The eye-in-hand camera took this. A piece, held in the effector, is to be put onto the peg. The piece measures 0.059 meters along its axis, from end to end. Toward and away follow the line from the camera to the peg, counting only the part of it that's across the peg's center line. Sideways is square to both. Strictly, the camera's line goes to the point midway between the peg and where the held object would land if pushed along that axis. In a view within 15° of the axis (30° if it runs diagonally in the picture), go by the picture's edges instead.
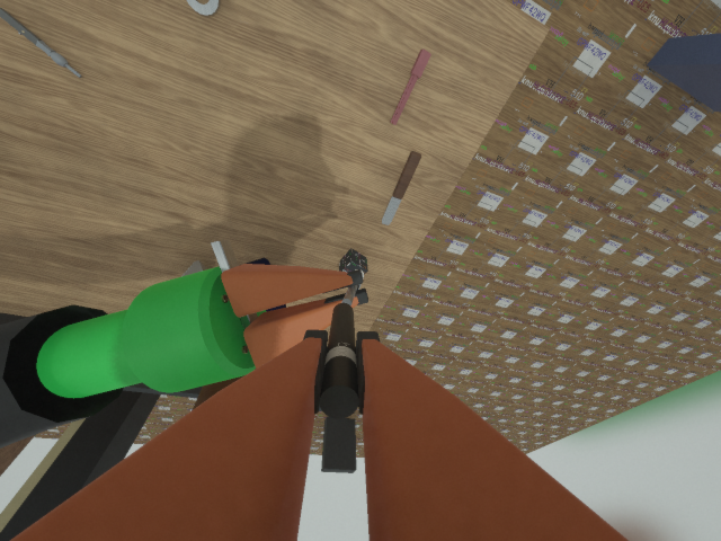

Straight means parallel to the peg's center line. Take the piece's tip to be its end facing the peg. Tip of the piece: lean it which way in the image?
Right
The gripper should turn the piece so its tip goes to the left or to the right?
So the tip goes to the right.
